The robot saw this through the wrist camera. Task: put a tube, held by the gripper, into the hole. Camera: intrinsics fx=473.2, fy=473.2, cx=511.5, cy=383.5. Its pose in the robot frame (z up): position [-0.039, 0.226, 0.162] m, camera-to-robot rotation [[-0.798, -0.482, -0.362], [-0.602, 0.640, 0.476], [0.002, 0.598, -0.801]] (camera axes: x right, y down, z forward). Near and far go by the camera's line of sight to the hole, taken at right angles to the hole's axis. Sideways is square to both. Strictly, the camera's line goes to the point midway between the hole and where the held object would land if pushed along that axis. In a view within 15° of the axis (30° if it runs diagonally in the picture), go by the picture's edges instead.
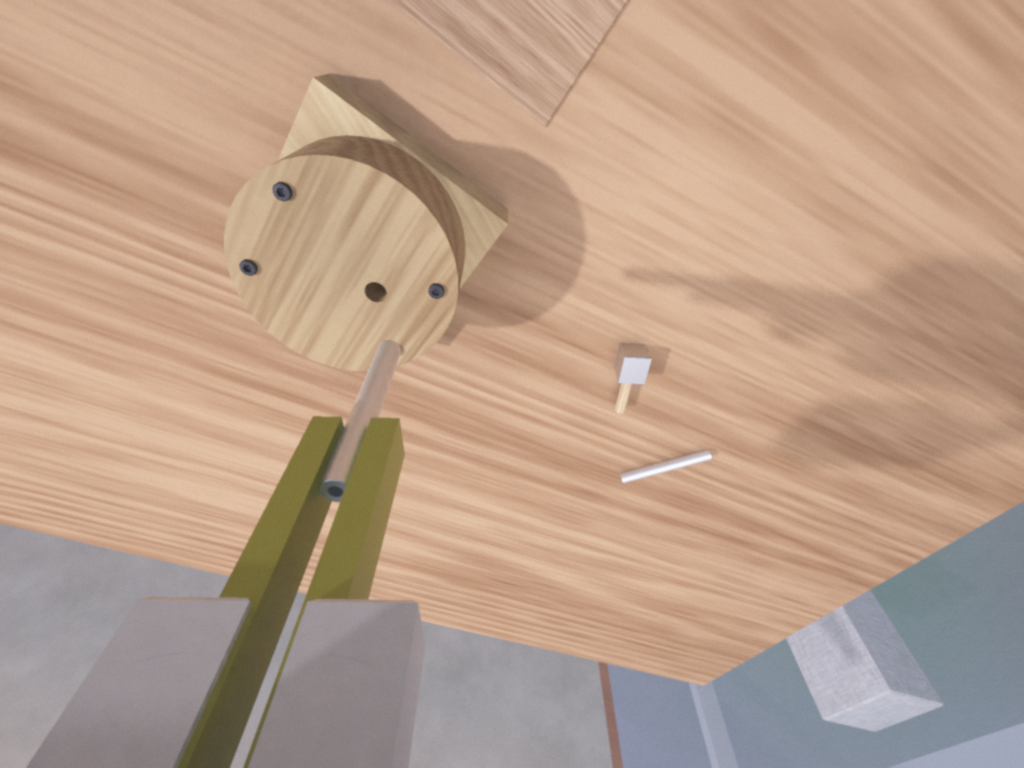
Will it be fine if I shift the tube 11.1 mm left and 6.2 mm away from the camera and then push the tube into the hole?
Yes. It's already straight, so go ahead.
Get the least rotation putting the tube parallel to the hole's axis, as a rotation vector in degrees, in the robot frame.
[-2, 0, 0]
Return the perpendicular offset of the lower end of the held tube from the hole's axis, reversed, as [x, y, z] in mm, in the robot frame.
[10.1, 7.6, 0.0]
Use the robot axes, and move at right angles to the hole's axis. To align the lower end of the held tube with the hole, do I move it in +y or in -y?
+y
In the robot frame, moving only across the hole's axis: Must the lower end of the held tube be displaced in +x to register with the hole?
yes
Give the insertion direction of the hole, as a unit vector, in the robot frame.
[0.00, 0.00, -1.00]
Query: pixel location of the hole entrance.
[375, 292]
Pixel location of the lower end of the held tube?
[389, 349]
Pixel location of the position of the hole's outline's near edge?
[379, 283]
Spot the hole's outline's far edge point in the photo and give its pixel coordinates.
[371, 301]
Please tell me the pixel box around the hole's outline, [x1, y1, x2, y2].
[364, 281, 386, 302]
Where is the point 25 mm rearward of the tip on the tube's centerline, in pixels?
[369, 401]
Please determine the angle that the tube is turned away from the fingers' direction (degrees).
1
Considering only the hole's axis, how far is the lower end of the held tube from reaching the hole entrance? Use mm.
37.5 mm
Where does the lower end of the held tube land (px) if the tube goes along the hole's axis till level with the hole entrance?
[411, 292]
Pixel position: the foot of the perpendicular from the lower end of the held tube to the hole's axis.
[346, 349]
